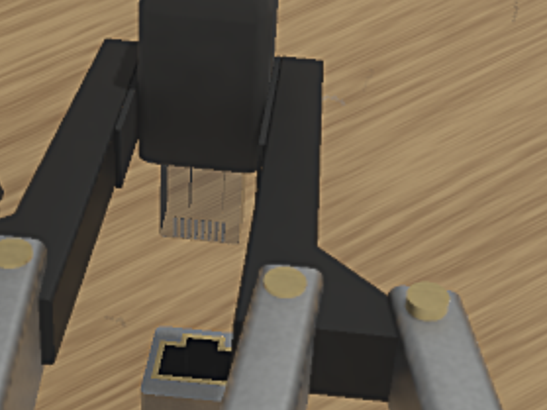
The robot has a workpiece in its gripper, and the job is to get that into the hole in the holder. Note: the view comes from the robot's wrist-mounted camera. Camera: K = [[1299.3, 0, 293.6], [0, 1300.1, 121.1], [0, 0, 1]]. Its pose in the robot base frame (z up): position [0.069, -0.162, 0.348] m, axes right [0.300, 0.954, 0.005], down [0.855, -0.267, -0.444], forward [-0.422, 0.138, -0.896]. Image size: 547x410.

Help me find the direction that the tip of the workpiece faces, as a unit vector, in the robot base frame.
[0.46, -0.21, -0.86]
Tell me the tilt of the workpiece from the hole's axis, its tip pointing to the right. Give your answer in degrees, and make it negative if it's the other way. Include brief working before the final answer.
Tip at (202, 227)
30 mm back along its center line: (208, 52)
If it were straight, that would be at (205, 52)
The difference has a component of 2.7 px to the right
At about 7.41 px/mm, that's 2.7 / 7.41 = 0.4 mm
Its back end leans asin(0.4 / 30) = 1° that way, so its tip points to the left
So: -1
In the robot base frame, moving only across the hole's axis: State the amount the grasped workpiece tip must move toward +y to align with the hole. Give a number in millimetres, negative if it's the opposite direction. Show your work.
Move to the right ≈ -0.2 mm, along [0.29, 0.96, -0.07]
Move further from the camera ≈ -1.0 mm, along [-0.84, 0.22, -0.50]
y: -0.2 × 0.96 + -1.0 × 0.22 = -0.4 mm
So: -0.4
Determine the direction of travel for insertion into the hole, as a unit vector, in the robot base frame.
[0.47, -0.20, -0.86]
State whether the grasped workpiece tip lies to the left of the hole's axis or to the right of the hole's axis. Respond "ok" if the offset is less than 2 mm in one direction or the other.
ok
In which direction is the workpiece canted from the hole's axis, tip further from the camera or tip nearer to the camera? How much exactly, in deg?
0°
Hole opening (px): (198, 363)
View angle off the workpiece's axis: 52°
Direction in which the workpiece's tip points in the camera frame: [-0.07, 0.83, 0.55]
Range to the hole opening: 21.0 cm
